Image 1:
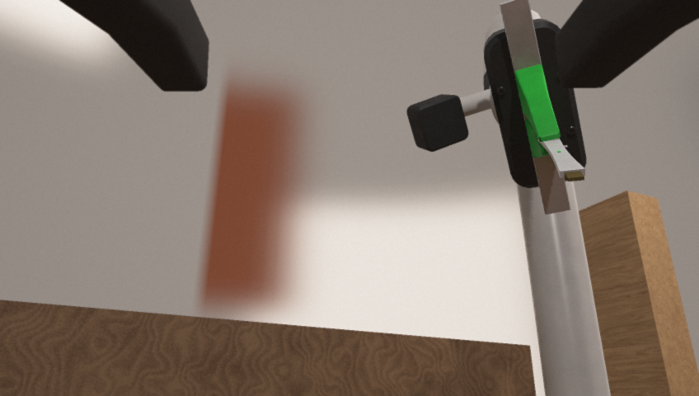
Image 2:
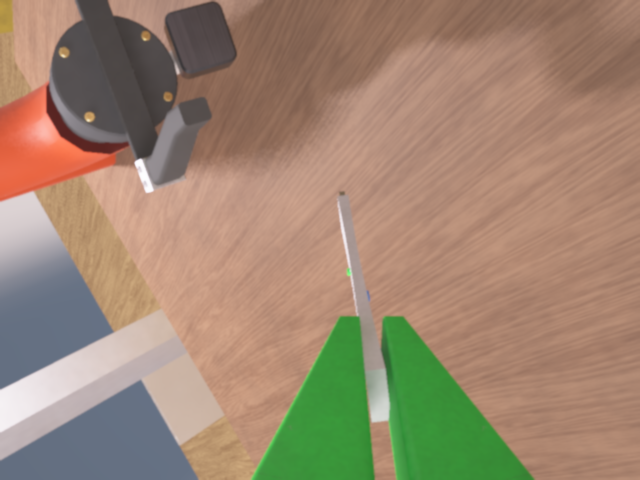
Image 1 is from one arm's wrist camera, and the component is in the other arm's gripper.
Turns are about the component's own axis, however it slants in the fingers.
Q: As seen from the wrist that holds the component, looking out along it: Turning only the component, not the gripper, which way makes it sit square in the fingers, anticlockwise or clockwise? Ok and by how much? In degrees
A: Clockwise, 8°

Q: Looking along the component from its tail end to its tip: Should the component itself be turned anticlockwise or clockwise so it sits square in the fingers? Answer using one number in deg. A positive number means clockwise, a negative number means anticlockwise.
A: 8
